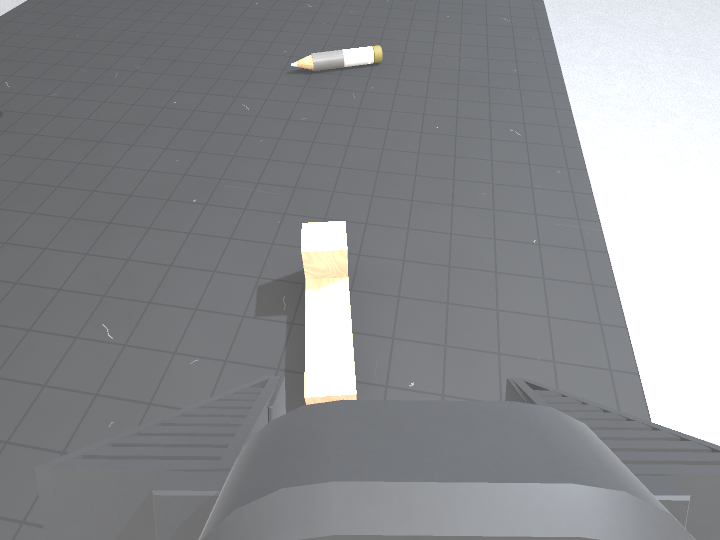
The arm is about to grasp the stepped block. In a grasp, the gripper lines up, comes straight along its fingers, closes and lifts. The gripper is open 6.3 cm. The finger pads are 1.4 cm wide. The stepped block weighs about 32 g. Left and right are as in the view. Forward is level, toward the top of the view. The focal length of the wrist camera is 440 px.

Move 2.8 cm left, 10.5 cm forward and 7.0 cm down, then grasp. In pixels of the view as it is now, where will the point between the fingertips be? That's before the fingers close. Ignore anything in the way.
[328, 271]

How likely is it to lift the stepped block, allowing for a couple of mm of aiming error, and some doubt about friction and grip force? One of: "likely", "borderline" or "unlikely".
borderline

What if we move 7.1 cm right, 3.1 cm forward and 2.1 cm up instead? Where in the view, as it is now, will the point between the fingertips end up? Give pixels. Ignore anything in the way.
[635, 269]

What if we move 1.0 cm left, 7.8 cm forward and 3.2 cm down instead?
[360, 264]

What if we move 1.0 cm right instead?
[429, 399]

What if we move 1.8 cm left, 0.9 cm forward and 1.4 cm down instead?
[334, 391]
